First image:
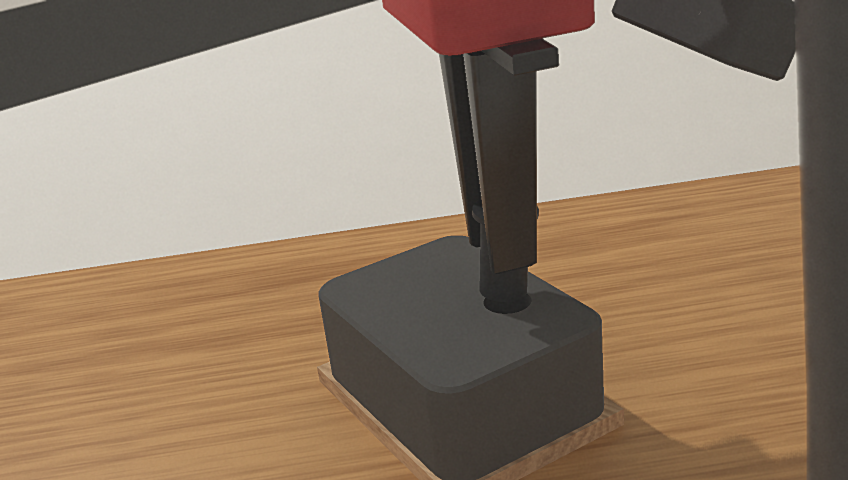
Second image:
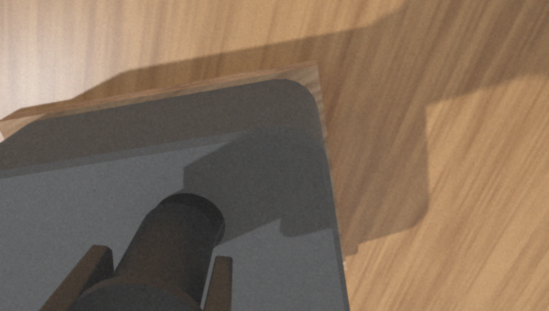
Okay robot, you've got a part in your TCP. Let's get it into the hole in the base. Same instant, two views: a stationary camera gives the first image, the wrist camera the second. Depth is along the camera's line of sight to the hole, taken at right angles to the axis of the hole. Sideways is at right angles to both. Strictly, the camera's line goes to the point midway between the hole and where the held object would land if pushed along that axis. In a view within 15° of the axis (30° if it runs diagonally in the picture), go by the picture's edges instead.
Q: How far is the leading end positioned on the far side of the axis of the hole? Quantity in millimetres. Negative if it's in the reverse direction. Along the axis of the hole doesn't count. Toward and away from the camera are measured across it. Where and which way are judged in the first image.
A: +1

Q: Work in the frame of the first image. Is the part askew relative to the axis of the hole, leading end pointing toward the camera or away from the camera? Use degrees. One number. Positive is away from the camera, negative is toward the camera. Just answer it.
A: 0

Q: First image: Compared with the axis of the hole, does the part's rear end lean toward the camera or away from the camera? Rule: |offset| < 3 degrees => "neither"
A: neither

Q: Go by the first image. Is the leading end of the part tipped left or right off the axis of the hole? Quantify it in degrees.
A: 5 degrees left

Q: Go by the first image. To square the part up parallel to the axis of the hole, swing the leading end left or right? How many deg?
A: 5 degrees right
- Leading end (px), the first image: (503, 290)
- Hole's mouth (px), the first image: (507, 301)
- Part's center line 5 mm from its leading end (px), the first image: (503, 278)
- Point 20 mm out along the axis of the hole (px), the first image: (503, 252)
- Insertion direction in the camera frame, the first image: [0.10, 0.89, 0.45]
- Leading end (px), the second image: (177, 236)
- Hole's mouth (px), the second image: (188, 224)
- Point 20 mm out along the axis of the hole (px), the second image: (167, 283)
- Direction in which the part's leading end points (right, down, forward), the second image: [-0.01, -0.35, 0.93]
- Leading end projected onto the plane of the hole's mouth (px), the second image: (181, 226)
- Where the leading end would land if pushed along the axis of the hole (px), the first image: (504, 299)

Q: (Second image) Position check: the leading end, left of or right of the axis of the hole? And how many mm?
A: 2 mm left

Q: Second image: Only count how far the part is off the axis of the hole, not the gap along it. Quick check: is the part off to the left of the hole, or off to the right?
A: It's off to the left.
